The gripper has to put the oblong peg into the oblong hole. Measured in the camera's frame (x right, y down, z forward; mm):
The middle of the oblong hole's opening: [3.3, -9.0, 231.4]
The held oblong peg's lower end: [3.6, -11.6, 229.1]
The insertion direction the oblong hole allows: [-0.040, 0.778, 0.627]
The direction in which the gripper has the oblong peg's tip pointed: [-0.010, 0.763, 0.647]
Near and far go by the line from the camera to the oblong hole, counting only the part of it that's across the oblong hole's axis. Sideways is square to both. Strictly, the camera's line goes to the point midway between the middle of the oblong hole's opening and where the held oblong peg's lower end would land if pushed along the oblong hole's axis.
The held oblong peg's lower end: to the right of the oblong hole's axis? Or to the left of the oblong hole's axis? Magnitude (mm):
Right, 0.2 mm
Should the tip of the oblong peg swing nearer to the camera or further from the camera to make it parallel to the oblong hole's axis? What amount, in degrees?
Nearer, 2°
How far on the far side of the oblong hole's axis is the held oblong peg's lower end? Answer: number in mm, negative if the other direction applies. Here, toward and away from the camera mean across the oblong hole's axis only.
-0.2
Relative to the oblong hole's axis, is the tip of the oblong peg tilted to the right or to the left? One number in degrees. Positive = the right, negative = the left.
2
